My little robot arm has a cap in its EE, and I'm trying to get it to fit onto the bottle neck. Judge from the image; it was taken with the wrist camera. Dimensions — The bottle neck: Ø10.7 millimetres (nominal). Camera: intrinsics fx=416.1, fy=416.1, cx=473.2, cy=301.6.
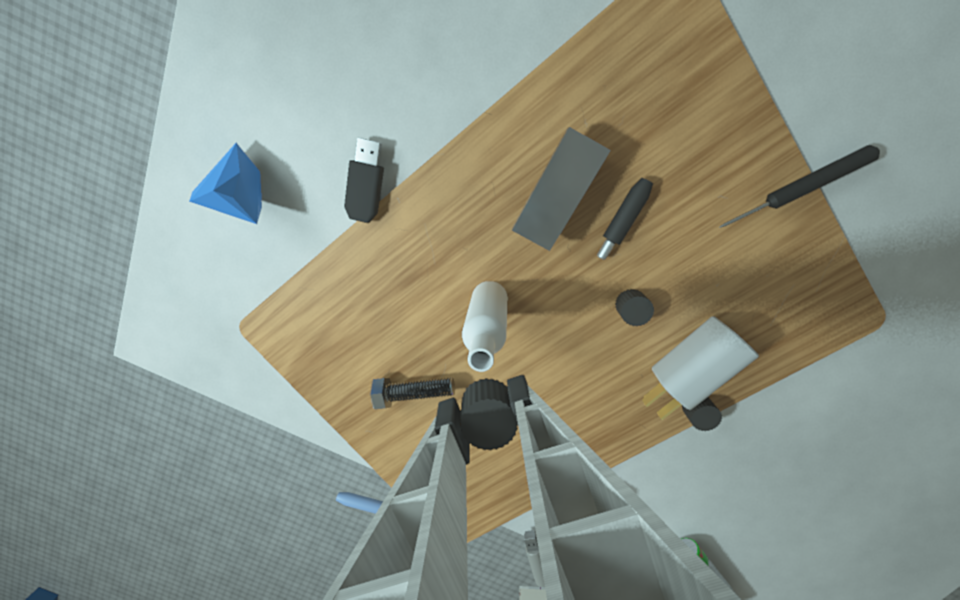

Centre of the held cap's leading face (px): [487, 402]
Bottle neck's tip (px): [480, 360]
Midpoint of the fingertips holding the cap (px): [488, 407]
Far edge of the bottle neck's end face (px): [479, 371]
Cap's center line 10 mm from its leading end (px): [488, 417]
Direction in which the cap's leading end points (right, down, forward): [0.00, -0.26, 0.96]
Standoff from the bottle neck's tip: 33.5 mm
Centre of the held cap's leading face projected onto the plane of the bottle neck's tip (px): [491, 357]

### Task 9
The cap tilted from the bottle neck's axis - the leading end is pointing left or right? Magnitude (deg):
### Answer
Left, 4°

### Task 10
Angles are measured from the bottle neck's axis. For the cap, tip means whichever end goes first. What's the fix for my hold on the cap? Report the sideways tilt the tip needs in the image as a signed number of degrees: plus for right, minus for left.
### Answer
4°

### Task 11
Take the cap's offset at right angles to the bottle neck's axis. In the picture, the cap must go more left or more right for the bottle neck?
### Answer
More left

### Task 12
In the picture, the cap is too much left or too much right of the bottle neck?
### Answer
Too much right

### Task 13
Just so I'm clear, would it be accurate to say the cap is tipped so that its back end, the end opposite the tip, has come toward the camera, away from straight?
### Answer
Yes

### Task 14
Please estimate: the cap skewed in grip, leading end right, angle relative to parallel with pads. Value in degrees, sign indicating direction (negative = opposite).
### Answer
0
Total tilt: 6°
